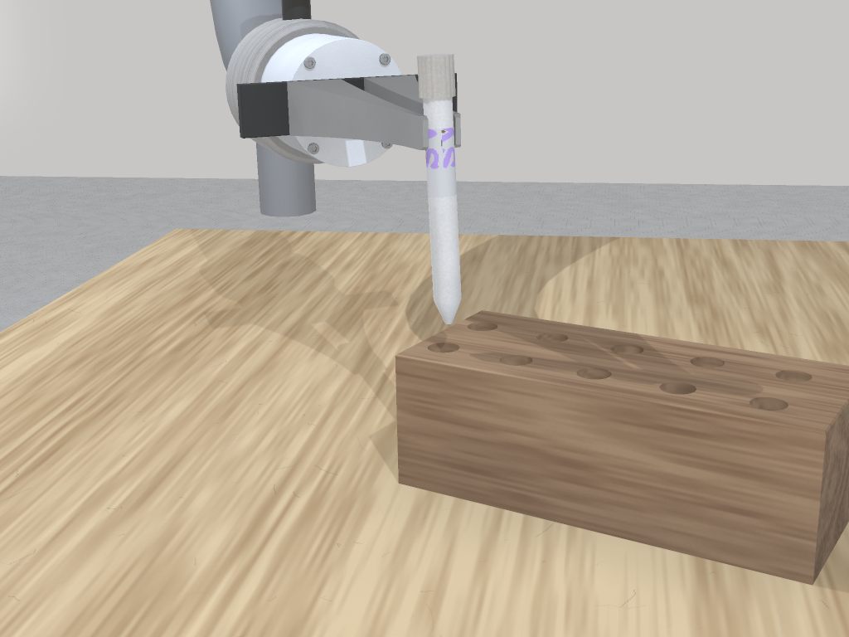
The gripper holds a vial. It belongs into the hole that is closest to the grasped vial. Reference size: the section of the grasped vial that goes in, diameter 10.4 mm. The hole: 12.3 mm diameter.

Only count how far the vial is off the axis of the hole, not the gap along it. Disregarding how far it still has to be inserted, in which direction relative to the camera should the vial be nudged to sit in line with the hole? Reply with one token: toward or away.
away
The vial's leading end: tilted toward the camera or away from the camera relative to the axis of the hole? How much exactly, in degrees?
Toward, 1 deg
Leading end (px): (448, 323)
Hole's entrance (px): (443, 347)
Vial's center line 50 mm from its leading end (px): (442, 190)
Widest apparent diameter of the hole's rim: 32 px
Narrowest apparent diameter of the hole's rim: 10 px
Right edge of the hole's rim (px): (459, 347)
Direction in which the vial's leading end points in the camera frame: [0.05, 0.96, 0.27]
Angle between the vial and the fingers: 88 deg
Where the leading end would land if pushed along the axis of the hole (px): (449, 351)
